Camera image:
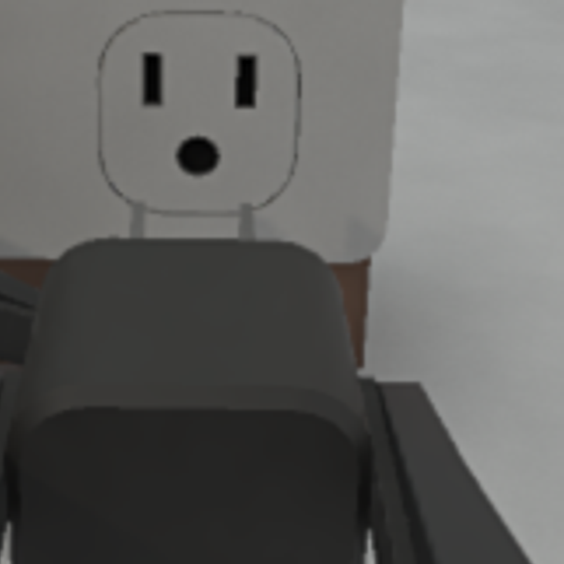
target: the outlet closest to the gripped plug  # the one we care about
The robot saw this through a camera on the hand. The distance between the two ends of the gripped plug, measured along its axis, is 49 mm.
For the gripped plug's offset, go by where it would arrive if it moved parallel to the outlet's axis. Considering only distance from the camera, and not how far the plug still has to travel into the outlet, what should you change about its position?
Move it closer to the camera

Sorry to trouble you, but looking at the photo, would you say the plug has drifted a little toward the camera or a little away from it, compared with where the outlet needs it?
away
